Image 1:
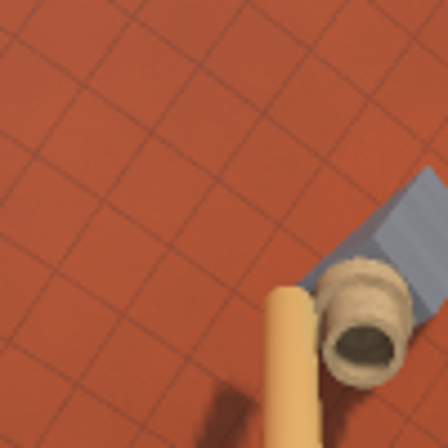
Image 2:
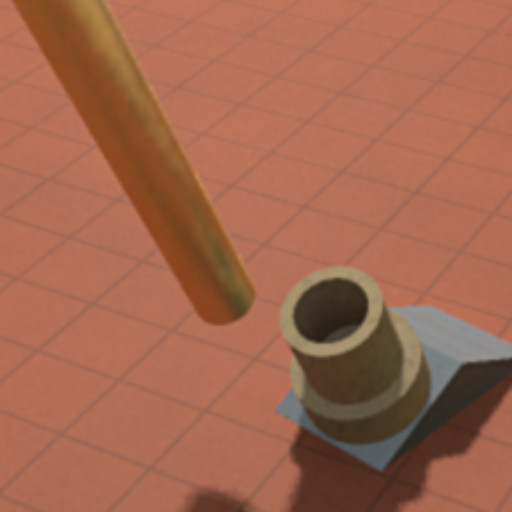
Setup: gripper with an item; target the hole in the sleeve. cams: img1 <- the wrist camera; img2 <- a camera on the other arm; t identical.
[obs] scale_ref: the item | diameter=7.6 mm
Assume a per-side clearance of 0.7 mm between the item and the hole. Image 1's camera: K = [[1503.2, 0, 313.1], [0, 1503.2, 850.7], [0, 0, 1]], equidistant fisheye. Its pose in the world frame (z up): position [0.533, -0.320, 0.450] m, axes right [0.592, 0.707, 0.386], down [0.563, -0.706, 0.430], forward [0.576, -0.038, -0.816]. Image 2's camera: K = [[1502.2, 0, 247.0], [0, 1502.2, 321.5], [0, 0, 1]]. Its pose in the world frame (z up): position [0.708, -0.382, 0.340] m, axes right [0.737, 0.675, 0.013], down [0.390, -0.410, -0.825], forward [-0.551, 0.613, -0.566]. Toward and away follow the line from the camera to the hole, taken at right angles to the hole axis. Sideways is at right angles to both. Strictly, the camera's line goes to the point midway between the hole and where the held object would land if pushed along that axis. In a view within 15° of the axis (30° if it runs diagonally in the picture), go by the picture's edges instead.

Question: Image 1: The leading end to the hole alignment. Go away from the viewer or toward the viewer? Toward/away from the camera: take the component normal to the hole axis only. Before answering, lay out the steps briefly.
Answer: Image 1: leading end at x=288, y=308, hole at x=364, y=351
Image 2: leading end at x=225, y=298, hole at x=330, y=310
Let g be the gap along the axis, d the offset away from image 1's camera, and s the offset to the right in image 1
s ≈ -10.9 mm
In image 1 it looks -7.4 mm out along the axis: 0.44 g + 0.9 d + 0.05 s = -7.4
In image 2 it looks 6.7 mm out along the axis: 0.6 g - 0.8 d - 0.03 s = 6.7
Solving: g = 0.3 mm, d = -7.8 mm
=> away
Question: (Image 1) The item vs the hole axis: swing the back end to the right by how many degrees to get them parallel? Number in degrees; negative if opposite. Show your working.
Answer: Leading end at x=288, y=308
30 mm back along its center line: x=290, y=406
If it were straight, that would be at x=287, y=403
The difference has a component of 2.3 px to the right
At about 7.7 px/mm, that's 2.3 / 7.7 = 0.3 mm
Its back end leans asin(0.3 / 30) = 1° that way, so its leading end points to the left
=> -1
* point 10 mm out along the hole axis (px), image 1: x=367, y=381
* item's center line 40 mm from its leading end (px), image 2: x=100, y=74
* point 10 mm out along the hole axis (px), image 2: x=306, y=260
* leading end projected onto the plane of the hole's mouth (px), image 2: x=225, y=299
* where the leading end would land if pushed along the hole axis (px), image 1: x=288, y=308
